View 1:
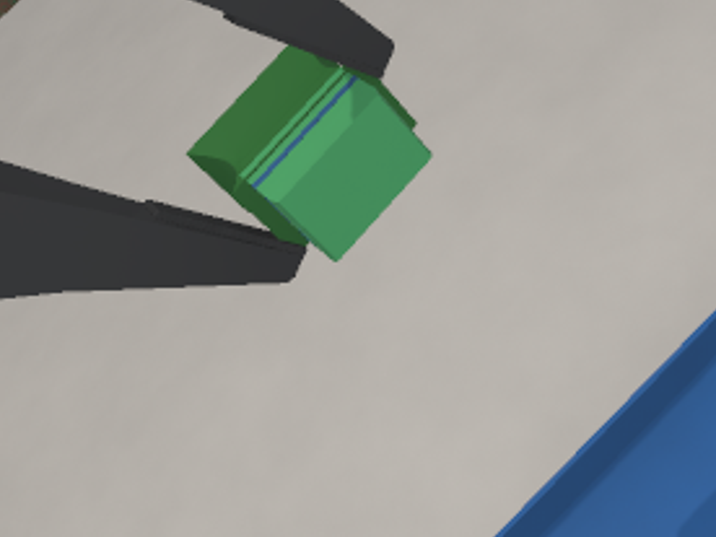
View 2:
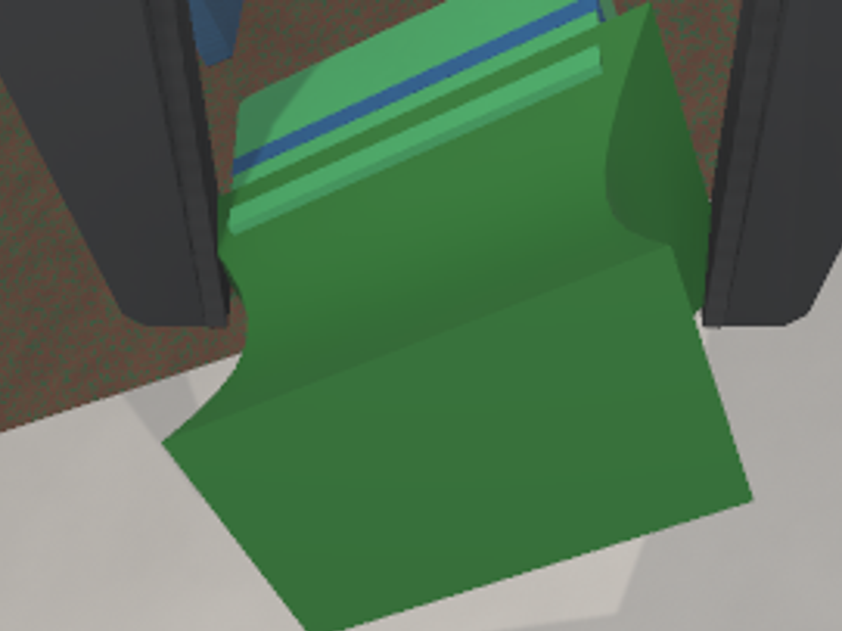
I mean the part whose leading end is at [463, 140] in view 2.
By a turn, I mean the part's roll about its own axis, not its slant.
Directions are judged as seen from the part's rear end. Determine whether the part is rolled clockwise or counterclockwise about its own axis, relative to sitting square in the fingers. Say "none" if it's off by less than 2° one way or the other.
Counterclockwise
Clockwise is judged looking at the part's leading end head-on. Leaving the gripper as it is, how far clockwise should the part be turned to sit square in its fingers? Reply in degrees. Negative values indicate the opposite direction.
-23
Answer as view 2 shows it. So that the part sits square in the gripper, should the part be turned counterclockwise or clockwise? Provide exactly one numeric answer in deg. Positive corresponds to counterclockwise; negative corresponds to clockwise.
-23
